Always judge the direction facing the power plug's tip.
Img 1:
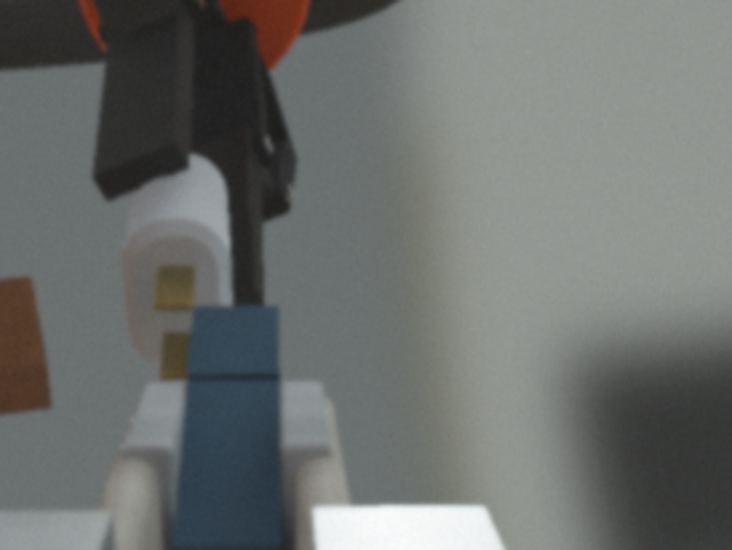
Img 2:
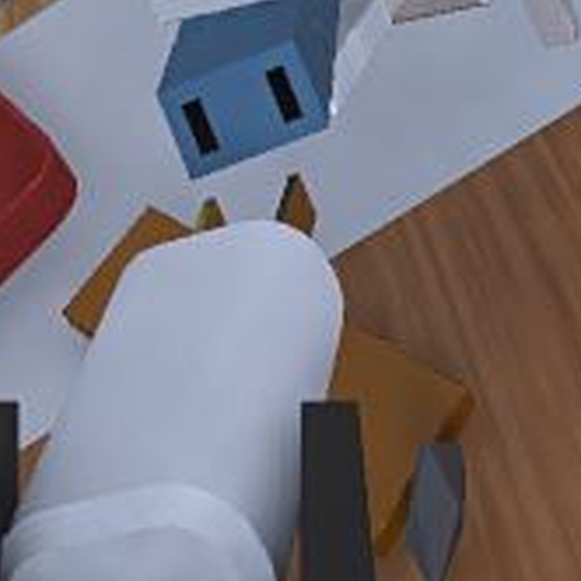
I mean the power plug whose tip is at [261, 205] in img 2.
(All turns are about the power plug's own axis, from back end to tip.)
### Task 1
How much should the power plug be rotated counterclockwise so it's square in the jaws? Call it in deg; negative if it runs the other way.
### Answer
+24
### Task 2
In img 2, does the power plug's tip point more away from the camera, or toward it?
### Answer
Away
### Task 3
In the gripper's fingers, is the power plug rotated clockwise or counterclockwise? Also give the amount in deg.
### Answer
Clockwise, 24°
